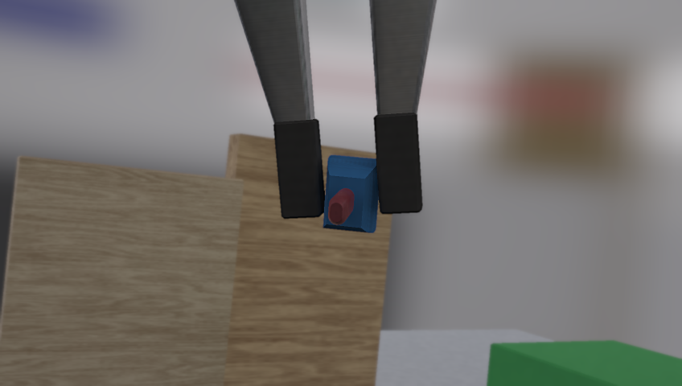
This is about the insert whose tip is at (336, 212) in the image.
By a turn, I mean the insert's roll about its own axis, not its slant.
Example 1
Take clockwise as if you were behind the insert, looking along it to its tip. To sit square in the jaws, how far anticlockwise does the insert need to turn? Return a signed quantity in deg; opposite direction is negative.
-8.6
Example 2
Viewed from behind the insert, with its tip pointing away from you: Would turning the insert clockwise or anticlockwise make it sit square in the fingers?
clockwise
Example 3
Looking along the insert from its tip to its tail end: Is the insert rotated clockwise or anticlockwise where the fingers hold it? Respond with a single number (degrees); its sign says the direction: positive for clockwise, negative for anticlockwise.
8.6
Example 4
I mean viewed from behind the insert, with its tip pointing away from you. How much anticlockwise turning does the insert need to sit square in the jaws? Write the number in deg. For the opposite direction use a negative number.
-8.6
